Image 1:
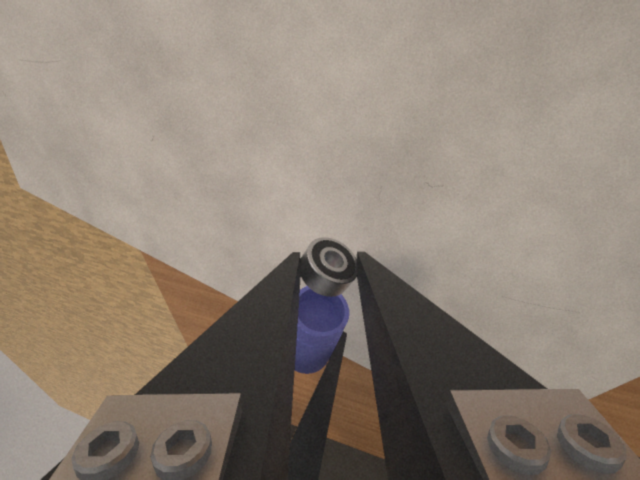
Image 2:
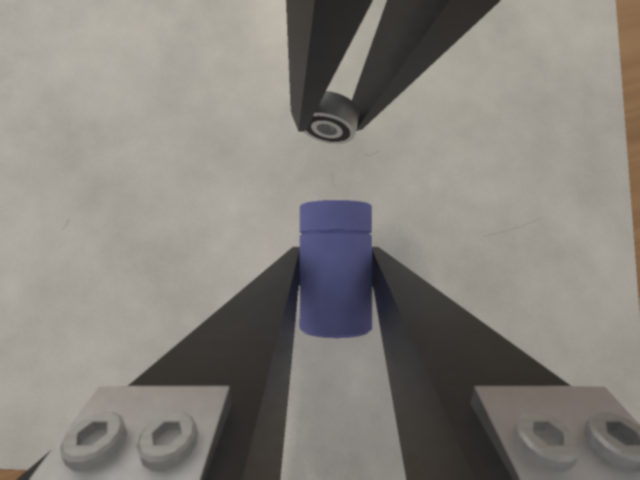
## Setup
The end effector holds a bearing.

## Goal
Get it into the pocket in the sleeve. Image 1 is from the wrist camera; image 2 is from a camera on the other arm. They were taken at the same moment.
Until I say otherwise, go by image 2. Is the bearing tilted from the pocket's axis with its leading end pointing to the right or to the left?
Left
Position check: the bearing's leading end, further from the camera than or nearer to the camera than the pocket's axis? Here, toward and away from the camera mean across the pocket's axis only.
Nearer
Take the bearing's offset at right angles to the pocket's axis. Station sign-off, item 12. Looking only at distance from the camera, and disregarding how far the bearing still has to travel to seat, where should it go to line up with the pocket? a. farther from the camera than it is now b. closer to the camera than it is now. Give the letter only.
a
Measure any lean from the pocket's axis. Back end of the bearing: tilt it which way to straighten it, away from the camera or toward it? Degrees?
Toward the camera, 9°
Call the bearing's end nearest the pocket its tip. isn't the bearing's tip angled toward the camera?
yes
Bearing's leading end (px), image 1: (323, 272)
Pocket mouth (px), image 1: (320, 308)
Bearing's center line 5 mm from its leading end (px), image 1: (330, 264)
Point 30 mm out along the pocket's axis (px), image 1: (335, 265)
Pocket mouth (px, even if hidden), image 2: (335, 205)
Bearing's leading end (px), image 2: (326, 129)
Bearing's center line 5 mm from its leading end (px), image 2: (329, 116)
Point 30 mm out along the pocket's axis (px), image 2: (335, 118)
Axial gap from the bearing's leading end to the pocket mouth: 26 mm
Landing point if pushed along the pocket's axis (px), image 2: (326, 204)
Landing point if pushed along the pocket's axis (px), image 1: (312, 308)
